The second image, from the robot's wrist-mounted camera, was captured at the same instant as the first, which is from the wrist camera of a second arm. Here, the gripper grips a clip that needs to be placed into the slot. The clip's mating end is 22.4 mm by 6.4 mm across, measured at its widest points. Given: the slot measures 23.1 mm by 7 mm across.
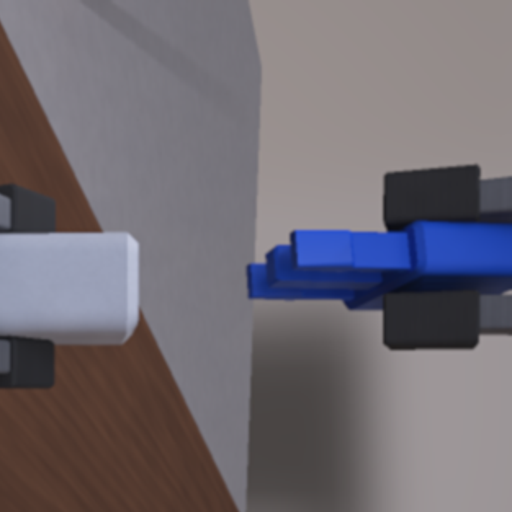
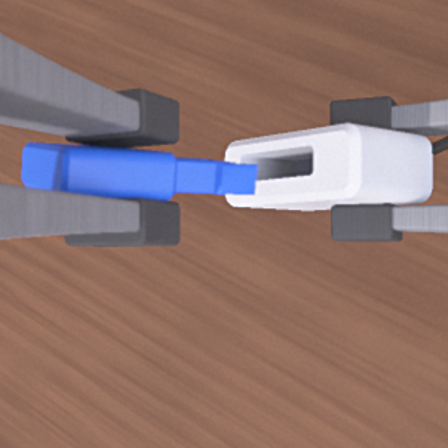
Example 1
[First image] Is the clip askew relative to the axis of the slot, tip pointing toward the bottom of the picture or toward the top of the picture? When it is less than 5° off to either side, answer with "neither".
neither

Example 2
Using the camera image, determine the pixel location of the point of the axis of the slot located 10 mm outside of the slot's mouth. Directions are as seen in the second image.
(246,161)

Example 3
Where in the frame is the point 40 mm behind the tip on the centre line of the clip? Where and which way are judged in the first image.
(483,270)

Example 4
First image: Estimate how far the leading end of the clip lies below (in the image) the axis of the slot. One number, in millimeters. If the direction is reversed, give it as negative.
-5.8

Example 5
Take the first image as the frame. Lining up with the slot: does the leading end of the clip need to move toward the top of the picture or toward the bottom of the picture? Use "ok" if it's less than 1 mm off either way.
down

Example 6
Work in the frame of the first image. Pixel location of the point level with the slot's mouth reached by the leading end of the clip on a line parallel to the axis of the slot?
(135,267)

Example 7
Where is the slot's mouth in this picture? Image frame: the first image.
(133,300)

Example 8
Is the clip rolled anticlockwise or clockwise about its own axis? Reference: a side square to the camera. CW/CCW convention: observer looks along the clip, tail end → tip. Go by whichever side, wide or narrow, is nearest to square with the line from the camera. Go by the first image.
clockwise

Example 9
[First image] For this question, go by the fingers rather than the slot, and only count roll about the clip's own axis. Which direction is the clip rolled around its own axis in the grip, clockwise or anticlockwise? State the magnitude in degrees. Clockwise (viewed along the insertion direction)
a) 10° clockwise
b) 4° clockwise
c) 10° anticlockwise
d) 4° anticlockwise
a

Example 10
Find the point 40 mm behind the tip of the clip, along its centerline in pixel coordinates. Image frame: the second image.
(55,168)

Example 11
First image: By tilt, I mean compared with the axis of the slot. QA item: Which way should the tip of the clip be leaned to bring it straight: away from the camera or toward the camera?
The tip should be leaned 14° away from the camera.

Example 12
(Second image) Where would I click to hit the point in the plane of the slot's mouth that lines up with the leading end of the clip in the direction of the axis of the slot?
(301,182)

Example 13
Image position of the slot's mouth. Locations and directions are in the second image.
(275,164)

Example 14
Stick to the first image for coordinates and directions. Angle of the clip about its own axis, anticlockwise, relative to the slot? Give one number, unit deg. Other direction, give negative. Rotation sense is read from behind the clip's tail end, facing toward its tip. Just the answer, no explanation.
-10

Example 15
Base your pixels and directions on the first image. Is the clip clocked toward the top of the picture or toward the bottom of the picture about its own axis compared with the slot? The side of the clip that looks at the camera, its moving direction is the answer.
up

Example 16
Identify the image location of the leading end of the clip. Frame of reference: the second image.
(230,176)

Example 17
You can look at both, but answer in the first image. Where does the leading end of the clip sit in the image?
(270,266)

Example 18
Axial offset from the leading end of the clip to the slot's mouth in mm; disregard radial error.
23.2 mm

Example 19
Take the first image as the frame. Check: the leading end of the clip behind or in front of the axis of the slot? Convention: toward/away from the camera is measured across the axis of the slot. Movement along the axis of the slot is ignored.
in front

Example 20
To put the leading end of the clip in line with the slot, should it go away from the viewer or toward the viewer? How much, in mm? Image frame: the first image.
away, 7.2 mm

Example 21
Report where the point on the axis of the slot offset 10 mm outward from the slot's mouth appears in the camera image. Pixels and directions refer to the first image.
(188,299)

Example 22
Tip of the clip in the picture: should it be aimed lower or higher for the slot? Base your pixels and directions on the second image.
lower

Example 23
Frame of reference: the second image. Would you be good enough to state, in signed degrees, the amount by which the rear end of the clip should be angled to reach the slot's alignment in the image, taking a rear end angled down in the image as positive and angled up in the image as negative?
-2°
